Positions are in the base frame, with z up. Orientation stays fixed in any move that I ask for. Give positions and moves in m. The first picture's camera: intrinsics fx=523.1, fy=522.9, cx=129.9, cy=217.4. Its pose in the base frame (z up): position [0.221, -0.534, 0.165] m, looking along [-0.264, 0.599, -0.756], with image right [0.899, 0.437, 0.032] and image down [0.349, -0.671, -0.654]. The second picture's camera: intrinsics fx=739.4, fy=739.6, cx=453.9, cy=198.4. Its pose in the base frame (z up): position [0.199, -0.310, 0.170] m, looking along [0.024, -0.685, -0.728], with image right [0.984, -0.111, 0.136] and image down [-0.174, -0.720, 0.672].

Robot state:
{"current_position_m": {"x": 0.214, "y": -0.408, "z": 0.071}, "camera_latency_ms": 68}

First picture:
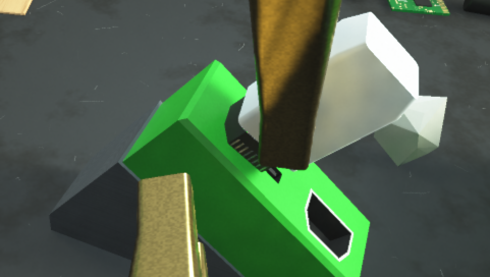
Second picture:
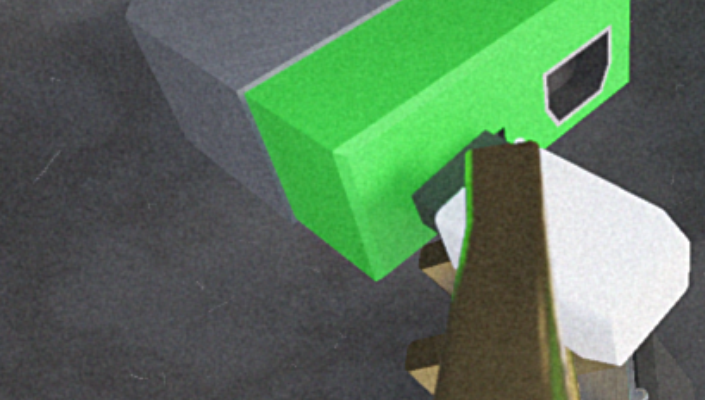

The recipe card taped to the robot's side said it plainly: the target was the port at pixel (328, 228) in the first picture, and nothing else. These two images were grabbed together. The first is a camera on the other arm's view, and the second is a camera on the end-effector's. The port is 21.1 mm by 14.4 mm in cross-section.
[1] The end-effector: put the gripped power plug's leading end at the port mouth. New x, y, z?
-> {"x": 0.245, "y": -0.406, "z": 0.046}

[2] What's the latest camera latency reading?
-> 68 ms
